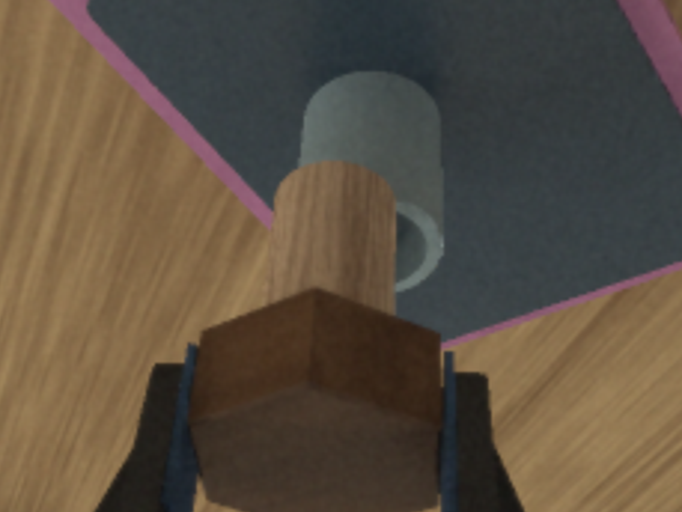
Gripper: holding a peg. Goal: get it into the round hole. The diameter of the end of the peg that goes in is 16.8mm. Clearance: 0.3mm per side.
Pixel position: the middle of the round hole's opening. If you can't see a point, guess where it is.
(366, 248)
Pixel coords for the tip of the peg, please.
(335, 198)
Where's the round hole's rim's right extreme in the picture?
(426, 251)
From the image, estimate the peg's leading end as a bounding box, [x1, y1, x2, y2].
[284, 161, 386, 233]
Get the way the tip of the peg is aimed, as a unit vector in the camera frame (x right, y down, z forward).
[0.08, -0.73, 0.68]
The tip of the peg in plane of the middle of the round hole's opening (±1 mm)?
Yes
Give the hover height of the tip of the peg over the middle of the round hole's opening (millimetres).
0.1 mm
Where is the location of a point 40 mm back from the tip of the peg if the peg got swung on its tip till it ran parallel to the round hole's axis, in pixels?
(318, 443)
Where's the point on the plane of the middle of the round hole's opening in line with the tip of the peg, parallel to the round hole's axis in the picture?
(335, 198)
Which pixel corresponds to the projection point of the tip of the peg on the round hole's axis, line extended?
(366, 249)
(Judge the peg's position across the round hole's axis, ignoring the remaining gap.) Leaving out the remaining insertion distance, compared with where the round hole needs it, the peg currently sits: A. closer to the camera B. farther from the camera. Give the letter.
A
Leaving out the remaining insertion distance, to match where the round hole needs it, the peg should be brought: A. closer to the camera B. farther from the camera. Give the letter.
B
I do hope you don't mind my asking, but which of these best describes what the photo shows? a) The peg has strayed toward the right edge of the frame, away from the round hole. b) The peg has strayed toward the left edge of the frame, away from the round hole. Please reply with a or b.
b
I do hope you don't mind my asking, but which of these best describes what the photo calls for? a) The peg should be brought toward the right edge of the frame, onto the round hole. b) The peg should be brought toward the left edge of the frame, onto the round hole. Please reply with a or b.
a
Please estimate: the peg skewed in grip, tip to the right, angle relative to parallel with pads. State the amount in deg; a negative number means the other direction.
0
